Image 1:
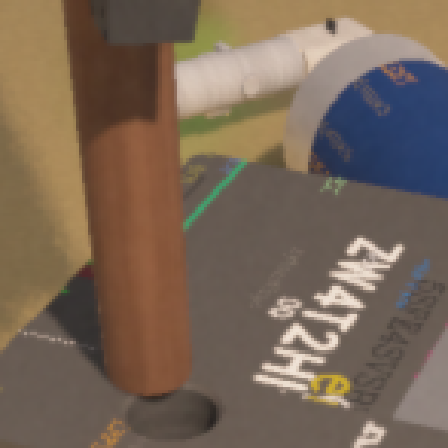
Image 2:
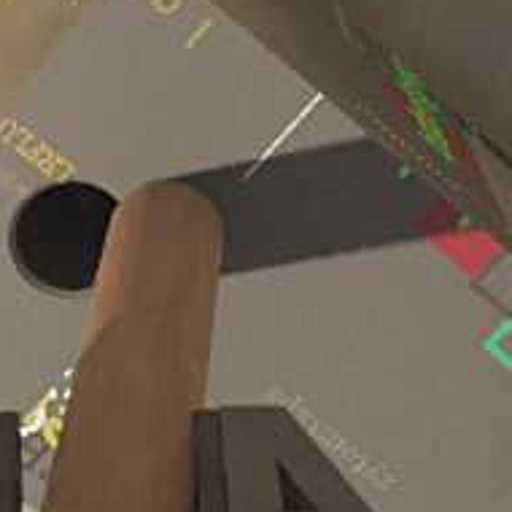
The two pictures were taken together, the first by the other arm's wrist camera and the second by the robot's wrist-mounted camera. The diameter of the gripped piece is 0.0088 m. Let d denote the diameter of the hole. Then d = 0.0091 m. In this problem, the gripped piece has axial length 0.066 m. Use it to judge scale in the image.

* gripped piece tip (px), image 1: [148, 367]
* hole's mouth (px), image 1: [172, 410]
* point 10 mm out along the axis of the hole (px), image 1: [164, 319]
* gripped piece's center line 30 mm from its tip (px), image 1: [123, 80]
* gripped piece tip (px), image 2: [166, 235]
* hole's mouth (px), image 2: [73, 239]
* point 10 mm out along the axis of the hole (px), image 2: [72, 289]
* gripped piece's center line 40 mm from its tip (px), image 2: [124, 472]
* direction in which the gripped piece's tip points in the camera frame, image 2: [0.11, -0.48, 0.87]
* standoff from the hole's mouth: 1 mm
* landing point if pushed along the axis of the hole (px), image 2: [165, 233]
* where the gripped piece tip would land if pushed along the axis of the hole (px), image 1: [149, 372]
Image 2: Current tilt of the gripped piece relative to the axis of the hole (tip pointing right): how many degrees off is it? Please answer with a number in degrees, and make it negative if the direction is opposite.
5.3
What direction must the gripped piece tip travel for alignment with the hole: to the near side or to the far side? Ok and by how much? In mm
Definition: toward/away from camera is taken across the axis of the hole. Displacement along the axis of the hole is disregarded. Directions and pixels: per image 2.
0 mm
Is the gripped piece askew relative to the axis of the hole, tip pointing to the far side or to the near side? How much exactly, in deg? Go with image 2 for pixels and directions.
far side, 0.8°
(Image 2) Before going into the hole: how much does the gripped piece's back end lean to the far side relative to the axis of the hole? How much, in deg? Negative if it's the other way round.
-0.8
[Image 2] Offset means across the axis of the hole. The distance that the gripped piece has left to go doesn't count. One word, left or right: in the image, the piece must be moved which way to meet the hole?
left
